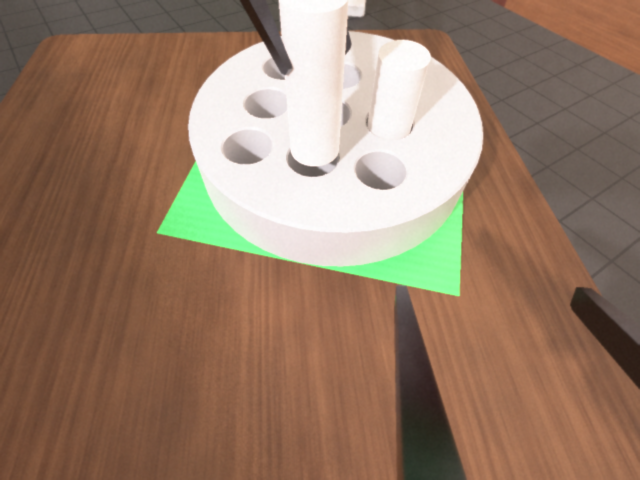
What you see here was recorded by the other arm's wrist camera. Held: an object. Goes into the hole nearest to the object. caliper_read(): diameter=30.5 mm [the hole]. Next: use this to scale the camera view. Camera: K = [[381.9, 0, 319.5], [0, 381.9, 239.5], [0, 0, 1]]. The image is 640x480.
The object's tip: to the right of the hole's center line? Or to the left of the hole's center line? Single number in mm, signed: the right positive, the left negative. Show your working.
Tip at (314, 149), hole at (312, 156)
Gap along the axis ≈ 5.9 mm
Pushed straight in, it lands at (314, 156)
Its miss has a component of 2.0 px to the right
Scale that way ≈ 1.65 px/mm
Offset = 2.0 / 1.65 = 1.2 mm
=> 1.2
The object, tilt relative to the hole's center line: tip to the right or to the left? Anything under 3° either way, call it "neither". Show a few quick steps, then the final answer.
Tip at (314, 149)
50 mm back along its center line: (314, 72)
If it were straight, that would be at (315, 73)
The difference has a component of 0.9 px to the left
At about 2.08 px/mm, that's 0.9 / 2.08 = 0.4 mm
Its back end leans asin(0.4 / 50) = 0° that way
=> neither
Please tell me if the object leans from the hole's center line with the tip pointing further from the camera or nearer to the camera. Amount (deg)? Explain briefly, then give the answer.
Tip at (314, 149)
50 mm back along its center line: (314, 72)
If it were straight, that would be at (315, 73)
The difference has a component of 0.9 px further from the camera
At about 1.28 px/mm, that's 0.9 / 1.28 = 0.7 mm
Its back end leans asin(0.7 / 50) = 1° that way, so its tip points nearer to the camera
=> 1° nearer
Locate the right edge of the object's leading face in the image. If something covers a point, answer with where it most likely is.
(336, 149)
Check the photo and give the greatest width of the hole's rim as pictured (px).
50
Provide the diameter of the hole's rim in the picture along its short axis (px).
37
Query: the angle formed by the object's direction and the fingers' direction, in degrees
53
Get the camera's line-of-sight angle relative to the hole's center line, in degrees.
44
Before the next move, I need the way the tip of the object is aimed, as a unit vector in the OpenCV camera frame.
[-0.01, 0.54, 0.84]
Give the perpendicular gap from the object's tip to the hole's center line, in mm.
1.2
